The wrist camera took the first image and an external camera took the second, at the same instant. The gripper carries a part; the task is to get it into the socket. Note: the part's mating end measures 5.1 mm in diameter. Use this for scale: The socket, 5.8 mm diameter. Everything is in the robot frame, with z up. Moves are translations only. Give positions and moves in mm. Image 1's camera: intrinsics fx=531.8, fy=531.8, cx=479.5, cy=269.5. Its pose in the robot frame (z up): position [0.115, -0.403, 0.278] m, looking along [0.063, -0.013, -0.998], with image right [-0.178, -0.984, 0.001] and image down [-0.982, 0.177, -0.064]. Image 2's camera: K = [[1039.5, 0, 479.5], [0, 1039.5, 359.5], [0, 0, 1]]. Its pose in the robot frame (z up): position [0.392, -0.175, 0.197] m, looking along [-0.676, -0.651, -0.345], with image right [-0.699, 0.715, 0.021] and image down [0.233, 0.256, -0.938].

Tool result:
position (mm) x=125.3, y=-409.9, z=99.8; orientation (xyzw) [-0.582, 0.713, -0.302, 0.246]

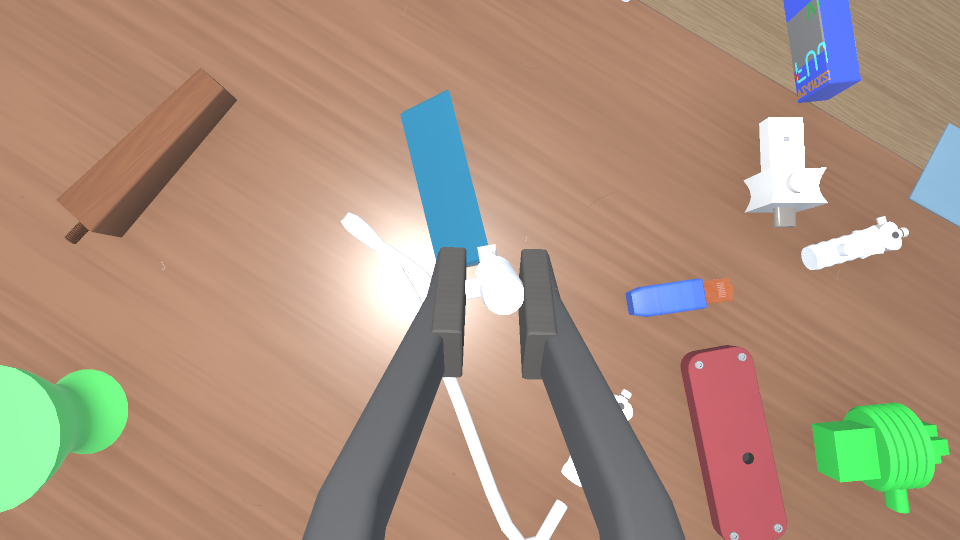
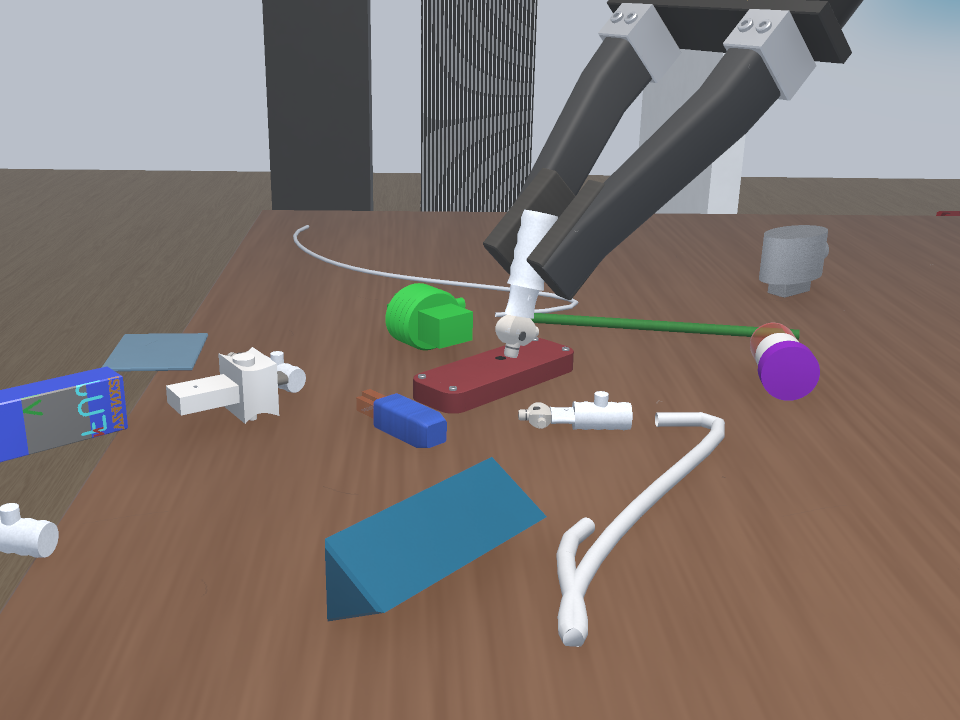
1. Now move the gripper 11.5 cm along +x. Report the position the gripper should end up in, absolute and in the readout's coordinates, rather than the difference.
x=240.3, y=-409.9, z=99.8
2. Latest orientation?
[-0.582, 0.713, -0.302, 0.246]
